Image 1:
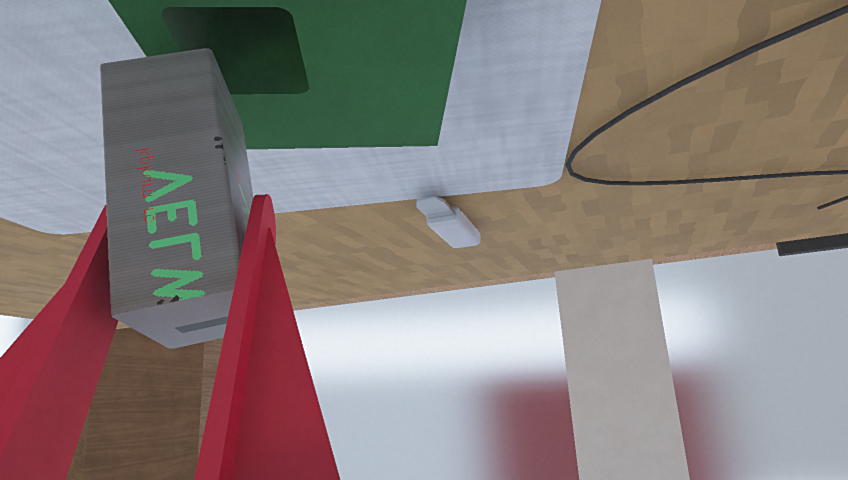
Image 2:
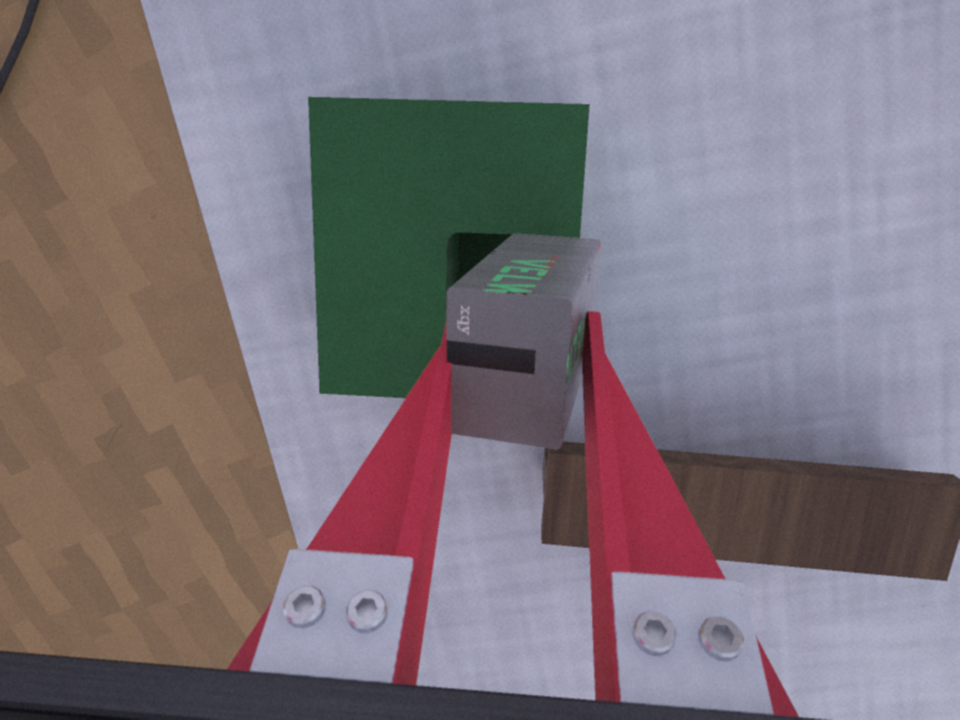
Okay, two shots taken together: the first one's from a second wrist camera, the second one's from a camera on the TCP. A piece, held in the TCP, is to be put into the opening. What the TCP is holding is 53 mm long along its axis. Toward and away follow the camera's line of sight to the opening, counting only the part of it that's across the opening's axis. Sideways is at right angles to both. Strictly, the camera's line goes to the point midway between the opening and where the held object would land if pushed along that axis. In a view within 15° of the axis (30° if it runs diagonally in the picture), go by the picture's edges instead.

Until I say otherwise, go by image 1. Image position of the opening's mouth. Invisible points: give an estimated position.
[243, 55]
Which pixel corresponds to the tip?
[179, 98]
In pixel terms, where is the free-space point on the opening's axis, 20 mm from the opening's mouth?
[240, 135]
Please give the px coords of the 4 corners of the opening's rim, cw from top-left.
[155, 6], [290, 6], [310, 93], [206, 94]
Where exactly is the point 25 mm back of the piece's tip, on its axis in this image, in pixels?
[189, 194]
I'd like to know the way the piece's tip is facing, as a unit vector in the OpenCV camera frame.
[-0.24, -0.90, 0.35]
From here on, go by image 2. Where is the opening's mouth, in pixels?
[494, 296]
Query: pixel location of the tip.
[551, 293]
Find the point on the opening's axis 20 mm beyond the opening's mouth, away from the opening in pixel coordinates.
[490, 311]
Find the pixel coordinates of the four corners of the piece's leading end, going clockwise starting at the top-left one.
[511, 232], [601, 239], [591, 351], [506, 342]
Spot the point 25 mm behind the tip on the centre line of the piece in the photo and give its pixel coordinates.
[533, 323]
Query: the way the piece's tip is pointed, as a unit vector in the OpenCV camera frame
[0.26, -0.35, 0.90]
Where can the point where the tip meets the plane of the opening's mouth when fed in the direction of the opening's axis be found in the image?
[550, 287]
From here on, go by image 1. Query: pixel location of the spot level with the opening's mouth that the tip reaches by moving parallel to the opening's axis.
[181, 64]
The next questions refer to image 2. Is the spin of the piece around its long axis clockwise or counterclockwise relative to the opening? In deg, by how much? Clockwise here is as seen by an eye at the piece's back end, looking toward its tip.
0.4 deg clockwise
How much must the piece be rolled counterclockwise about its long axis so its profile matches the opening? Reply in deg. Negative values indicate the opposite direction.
+0.4
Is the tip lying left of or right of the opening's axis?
Right
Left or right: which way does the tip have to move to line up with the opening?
Left
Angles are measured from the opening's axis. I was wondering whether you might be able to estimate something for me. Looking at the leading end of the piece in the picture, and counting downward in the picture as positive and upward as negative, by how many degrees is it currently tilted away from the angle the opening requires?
-5.3°
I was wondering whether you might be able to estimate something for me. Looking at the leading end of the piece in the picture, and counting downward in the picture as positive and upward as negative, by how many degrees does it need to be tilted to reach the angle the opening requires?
+5.3°
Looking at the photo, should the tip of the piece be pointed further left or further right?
It should be pointed further left.
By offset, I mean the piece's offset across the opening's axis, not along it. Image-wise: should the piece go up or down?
Down
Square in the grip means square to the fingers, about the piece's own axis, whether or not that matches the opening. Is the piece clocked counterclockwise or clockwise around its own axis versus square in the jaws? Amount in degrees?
0.1 deg counterclockwise
